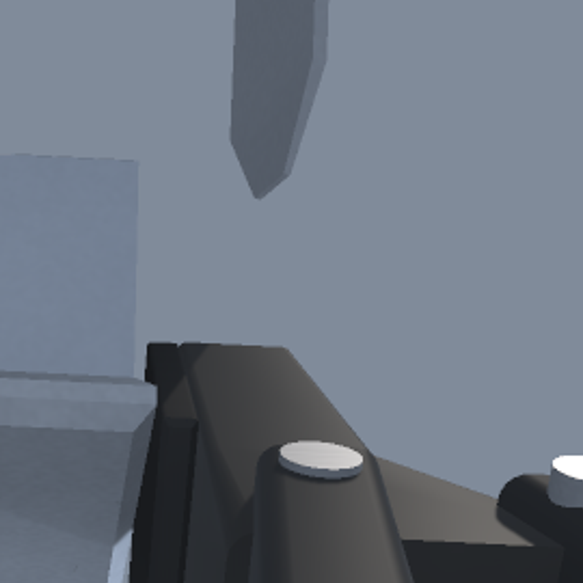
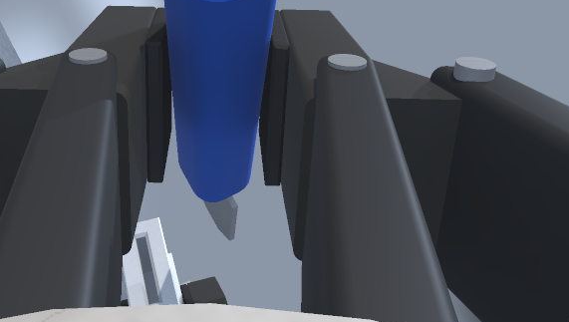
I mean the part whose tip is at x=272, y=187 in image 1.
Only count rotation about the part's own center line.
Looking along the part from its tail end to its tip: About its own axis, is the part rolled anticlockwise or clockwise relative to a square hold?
anticlockwise
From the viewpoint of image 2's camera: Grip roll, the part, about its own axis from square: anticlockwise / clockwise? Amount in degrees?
anticlockwise, 29.3 deg
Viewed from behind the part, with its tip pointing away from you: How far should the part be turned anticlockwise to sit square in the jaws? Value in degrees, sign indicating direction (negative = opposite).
-29.3
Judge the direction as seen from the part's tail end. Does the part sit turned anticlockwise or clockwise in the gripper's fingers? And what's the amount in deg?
anticlockwise, 29.3 deg
